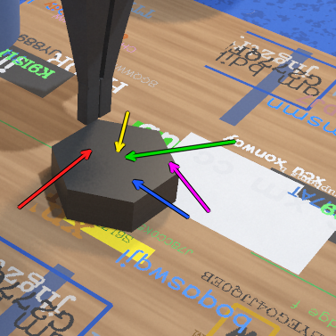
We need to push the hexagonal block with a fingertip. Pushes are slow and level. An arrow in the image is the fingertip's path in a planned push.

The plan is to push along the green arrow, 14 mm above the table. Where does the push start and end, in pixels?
From [234, 141] to [127, 157]

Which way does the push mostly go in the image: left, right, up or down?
left

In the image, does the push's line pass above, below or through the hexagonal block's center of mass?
Above it

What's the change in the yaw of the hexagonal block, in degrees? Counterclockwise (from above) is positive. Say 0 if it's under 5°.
15
